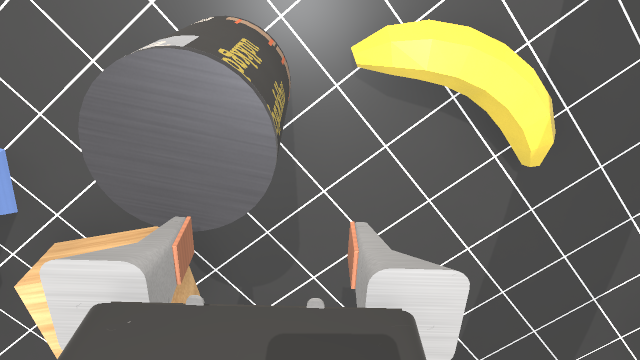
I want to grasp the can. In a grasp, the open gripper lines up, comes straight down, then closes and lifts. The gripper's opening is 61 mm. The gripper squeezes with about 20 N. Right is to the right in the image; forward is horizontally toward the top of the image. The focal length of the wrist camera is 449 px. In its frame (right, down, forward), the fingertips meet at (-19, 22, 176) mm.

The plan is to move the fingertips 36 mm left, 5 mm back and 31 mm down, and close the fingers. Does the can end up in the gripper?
No.

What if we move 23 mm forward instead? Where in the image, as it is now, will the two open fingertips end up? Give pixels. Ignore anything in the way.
(185, 180) and (350, 186)

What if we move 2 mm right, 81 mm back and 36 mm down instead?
(231, 326) and (344, 329)

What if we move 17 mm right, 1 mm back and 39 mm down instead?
(250, 191) and (379, 195)

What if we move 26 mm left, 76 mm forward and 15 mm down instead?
(102, 24) and (278, 31)
